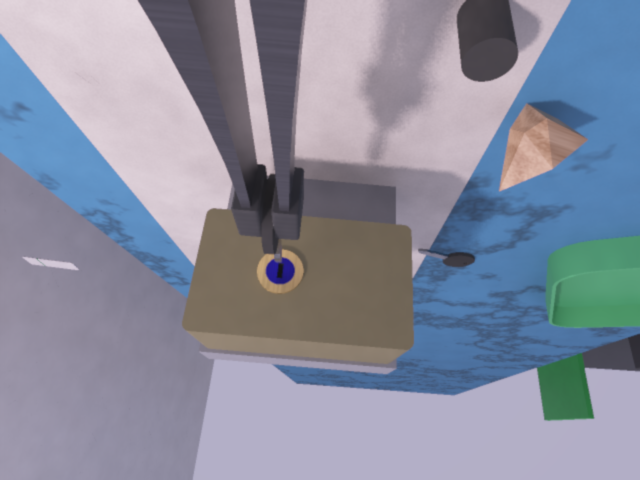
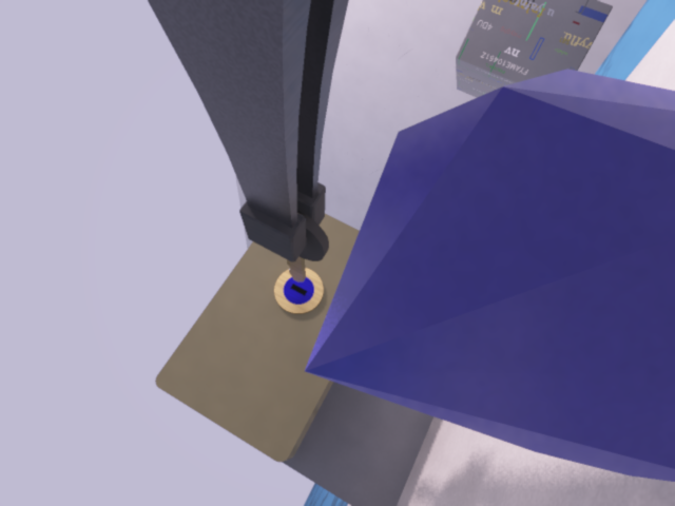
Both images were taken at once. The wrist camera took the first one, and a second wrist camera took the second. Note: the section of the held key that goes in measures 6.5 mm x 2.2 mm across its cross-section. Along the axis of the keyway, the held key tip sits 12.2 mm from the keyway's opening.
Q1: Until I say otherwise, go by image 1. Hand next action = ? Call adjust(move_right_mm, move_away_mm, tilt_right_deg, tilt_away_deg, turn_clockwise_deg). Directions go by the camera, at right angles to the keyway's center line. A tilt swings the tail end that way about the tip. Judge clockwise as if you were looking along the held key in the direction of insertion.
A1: adjust(0.0, 0.1, 0, 0, 0)
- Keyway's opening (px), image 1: (280, 270)
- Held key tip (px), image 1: (278, 260)
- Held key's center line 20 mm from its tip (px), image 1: (276, 239)
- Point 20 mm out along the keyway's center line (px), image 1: (277, 252)
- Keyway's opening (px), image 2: (298, 289)
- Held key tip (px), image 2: (297, 278)
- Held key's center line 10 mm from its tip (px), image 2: (295, 268)
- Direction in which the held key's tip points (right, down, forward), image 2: [-0.04, 0.42, 0.91]
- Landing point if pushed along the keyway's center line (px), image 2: (298, 289)
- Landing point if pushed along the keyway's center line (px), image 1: (280, 270)
